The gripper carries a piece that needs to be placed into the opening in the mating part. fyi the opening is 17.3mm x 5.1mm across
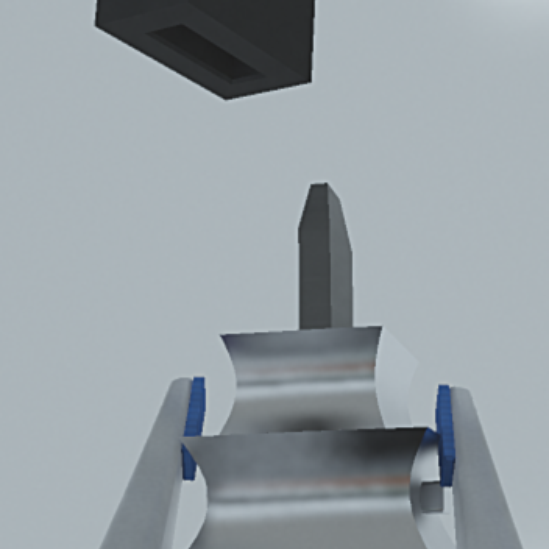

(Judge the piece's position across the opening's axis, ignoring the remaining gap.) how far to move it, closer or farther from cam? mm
closer, 26.8 mm
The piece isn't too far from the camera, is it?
Yes, it is.
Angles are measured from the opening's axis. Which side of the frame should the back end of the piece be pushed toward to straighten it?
Left
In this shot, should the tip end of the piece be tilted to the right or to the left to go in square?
It should be tilted to the right.
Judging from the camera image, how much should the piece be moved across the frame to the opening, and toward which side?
17.6 mm toward the left
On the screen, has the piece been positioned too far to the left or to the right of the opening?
It has been positioned too far to the right.
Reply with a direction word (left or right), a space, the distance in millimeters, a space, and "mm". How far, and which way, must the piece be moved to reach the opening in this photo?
left 17.6 mm
